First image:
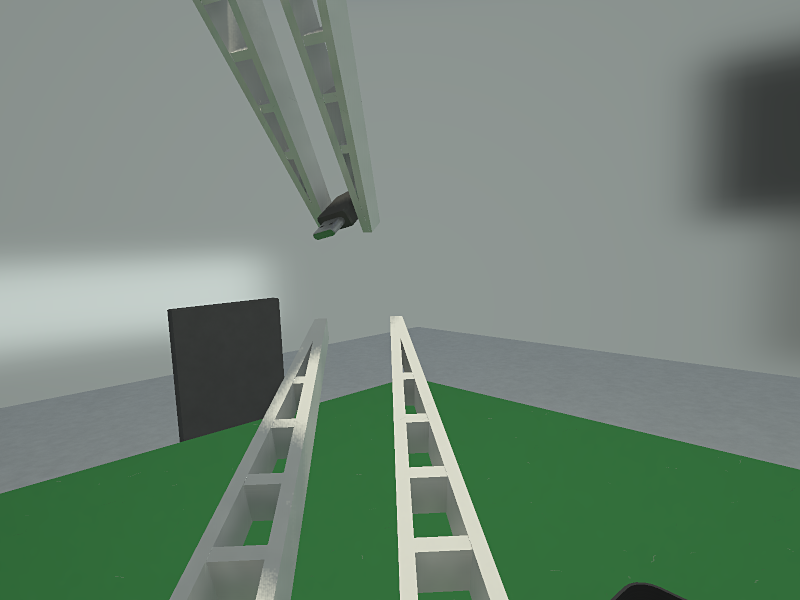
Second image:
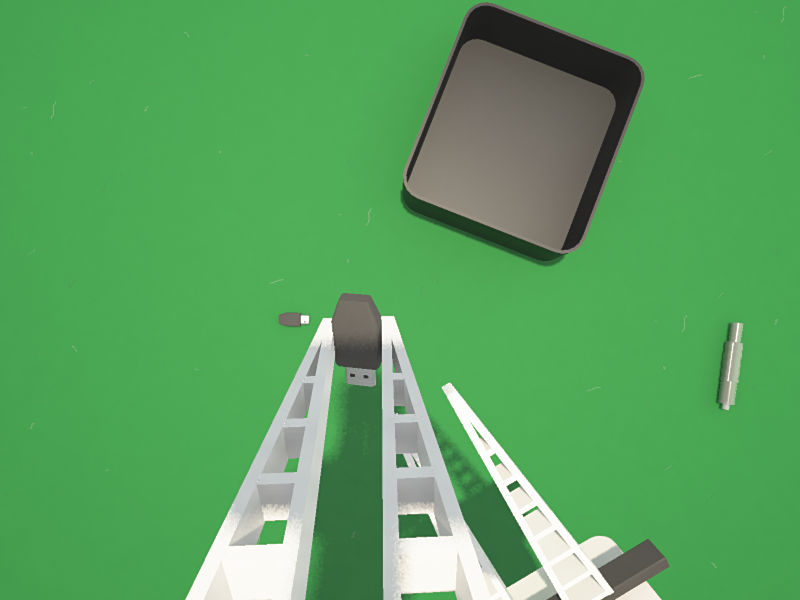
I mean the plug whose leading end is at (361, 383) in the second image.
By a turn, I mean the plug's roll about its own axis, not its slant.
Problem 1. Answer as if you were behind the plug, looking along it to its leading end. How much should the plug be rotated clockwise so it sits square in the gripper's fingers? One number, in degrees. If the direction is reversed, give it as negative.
-13

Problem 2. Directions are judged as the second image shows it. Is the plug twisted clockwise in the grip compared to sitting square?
Yes

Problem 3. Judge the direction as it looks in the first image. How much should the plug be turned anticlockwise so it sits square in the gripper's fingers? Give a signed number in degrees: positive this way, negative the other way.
-13
